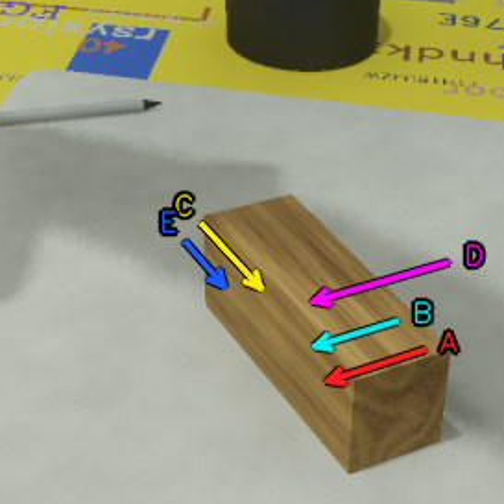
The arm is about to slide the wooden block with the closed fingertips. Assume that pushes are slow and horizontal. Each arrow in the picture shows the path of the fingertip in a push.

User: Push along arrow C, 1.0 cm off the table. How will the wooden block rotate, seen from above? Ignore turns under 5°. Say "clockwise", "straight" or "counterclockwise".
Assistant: straight
